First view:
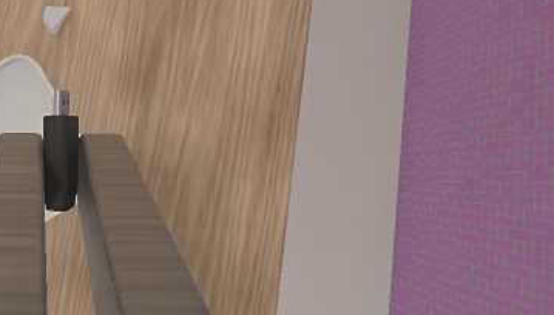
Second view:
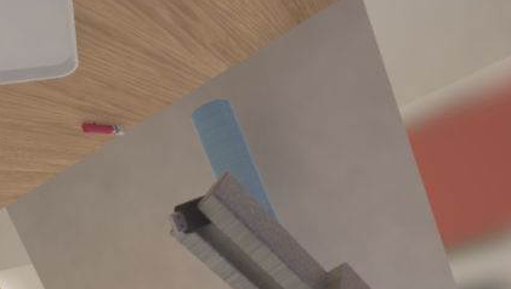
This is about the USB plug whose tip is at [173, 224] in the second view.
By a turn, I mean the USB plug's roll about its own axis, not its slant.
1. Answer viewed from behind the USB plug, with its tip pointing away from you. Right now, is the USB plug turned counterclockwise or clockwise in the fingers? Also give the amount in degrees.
Counterclockwise, 21 degrees
